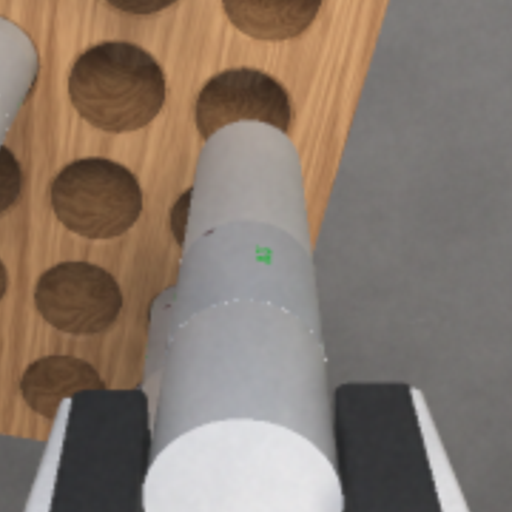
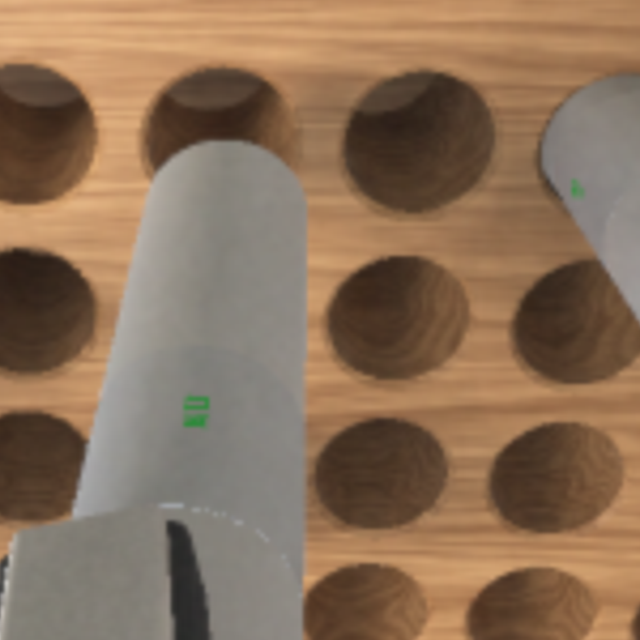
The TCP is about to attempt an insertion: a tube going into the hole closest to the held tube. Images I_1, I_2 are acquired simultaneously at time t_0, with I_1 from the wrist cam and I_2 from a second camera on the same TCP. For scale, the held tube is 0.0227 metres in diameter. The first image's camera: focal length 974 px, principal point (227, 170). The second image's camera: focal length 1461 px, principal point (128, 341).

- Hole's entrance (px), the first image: (242, 116)
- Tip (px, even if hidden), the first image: (248, 168)
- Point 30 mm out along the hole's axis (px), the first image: (244, 169)
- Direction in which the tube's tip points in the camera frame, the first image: [0.03, -0.35, 0.94]
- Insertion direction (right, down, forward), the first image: [0.00, -0.44, 0.90]
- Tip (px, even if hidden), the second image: (226, 212)
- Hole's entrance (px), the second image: (221, 142)
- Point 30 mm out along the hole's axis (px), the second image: (229, 218)
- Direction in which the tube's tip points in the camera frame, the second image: [0.11, -0.51, 0.85]
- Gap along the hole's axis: 30.0 mm
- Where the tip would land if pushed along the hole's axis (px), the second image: (217, 136)
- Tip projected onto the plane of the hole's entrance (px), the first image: (246, 114)

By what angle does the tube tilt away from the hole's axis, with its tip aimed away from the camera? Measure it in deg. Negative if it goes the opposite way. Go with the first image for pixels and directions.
6

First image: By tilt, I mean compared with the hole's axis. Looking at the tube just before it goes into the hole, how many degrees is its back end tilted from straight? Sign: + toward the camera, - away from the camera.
+6°

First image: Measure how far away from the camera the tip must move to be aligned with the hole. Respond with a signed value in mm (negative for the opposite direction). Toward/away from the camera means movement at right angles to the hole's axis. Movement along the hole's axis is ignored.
0.3

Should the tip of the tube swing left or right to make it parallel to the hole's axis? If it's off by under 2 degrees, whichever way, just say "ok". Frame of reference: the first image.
ok

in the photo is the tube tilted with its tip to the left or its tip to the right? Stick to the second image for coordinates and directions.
right

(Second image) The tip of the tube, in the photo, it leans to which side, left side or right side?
right
